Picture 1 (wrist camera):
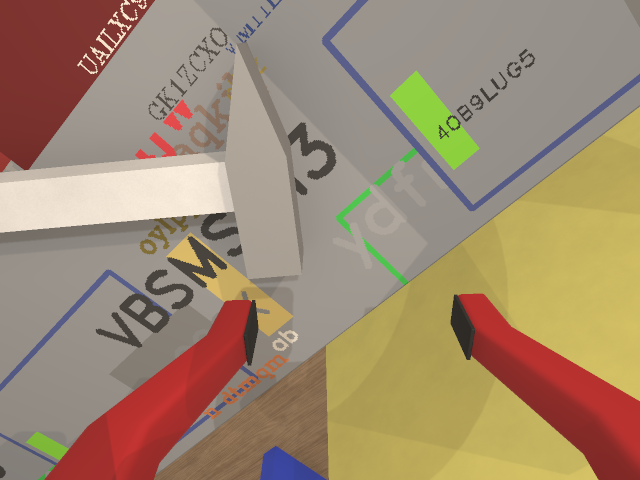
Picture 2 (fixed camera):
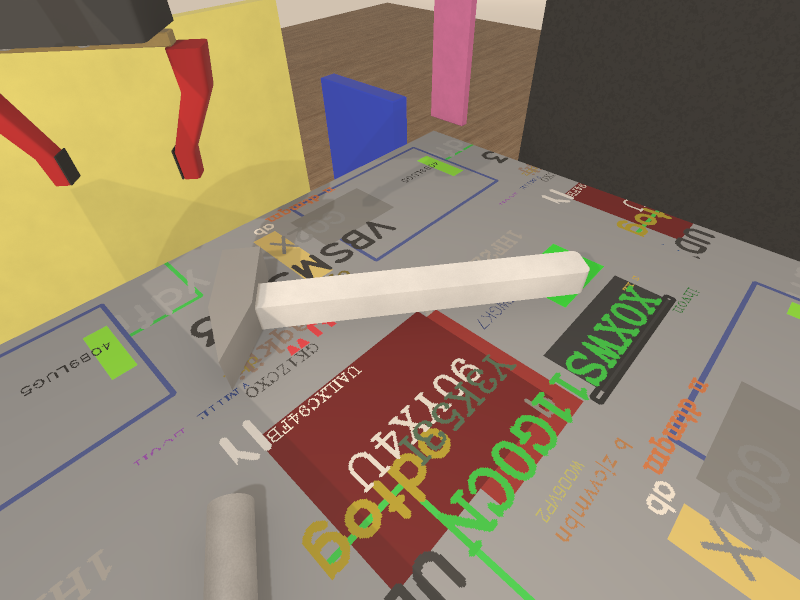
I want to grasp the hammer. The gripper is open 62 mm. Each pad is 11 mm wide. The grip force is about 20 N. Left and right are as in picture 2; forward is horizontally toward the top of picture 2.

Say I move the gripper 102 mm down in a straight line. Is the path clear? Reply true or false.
false
